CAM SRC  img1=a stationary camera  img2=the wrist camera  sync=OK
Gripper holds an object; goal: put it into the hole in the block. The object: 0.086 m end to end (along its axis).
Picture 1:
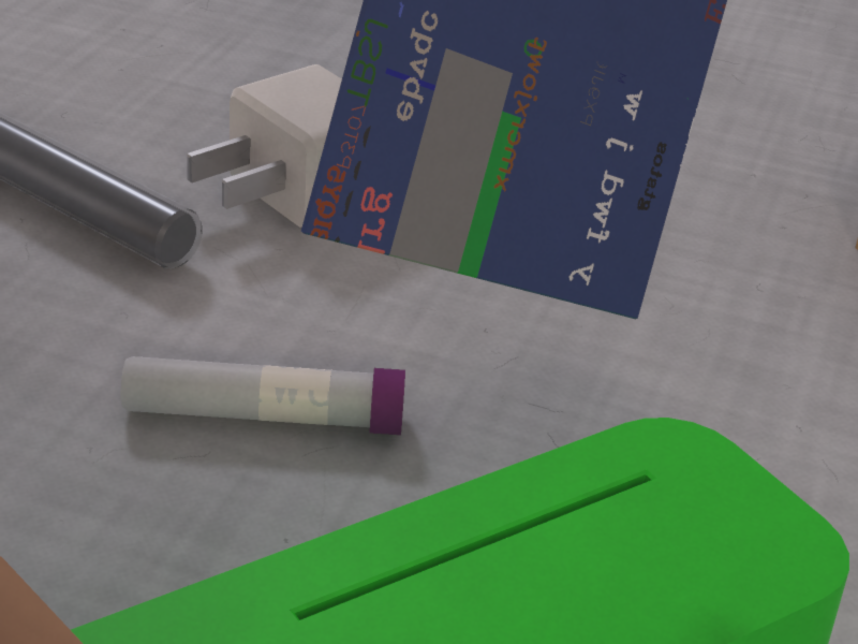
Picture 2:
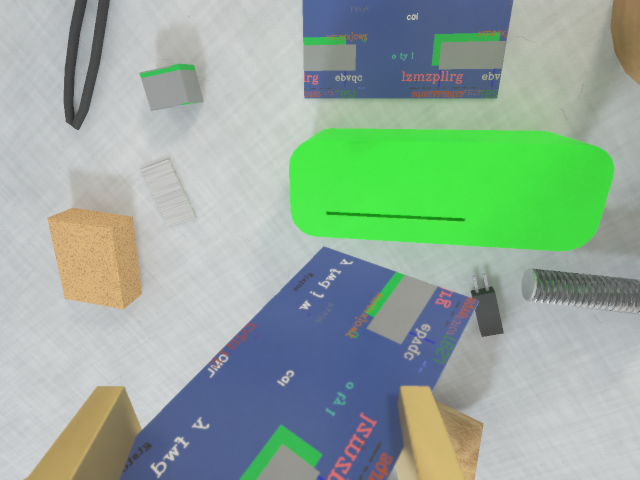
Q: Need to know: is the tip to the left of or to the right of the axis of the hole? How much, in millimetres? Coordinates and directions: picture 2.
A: 0.7 mm left
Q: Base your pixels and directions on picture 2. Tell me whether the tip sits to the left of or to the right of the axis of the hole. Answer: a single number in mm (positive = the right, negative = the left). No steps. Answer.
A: -0.7
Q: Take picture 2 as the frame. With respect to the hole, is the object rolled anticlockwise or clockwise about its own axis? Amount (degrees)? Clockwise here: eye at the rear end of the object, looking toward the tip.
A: 1° anticlockwise
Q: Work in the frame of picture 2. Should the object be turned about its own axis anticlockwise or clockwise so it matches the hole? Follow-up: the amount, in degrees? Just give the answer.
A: 1° clockwise
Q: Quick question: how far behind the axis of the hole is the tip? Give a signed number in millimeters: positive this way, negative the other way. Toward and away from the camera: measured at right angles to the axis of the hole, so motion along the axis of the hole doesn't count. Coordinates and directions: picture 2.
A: 5.9
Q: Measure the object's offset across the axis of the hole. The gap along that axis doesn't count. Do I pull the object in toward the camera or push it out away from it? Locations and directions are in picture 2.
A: Pull it in toward the camera, 5.9 mm.
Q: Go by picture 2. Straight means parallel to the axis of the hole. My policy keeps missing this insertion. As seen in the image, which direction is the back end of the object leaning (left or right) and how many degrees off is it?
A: Left, 28 degrees
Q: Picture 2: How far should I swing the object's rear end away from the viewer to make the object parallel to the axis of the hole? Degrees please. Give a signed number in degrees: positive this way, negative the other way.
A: -18
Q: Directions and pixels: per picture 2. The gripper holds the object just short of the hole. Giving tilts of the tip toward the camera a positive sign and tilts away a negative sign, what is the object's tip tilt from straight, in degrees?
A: +18°
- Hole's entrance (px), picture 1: (484, 540)
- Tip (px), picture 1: (483, 280)
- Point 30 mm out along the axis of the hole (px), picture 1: (506, 348)
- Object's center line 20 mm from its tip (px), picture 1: (529, 115)
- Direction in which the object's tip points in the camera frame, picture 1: [-0.27, 0.96, 0.05]
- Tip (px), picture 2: (392, 270)
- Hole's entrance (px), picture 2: (393, 216)
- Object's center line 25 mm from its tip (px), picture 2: (350, 325)
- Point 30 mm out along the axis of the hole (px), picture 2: (394, 246)
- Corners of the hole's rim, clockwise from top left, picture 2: (328, 212), (462, 218), (462, 221), (328, 215)
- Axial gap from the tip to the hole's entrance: 36.0 mm
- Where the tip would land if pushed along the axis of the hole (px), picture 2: (392, 230)
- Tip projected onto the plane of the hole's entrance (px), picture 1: (459, 512)
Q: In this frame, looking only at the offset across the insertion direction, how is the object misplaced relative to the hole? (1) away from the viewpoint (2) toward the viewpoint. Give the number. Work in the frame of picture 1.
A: 1
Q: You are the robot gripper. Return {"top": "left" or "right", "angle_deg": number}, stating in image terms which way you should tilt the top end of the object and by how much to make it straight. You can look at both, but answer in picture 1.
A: {"top": "left", "angle_deg": 9}
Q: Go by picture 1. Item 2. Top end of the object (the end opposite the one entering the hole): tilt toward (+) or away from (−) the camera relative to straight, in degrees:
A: -32°
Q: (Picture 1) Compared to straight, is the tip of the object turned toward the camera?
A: Yes
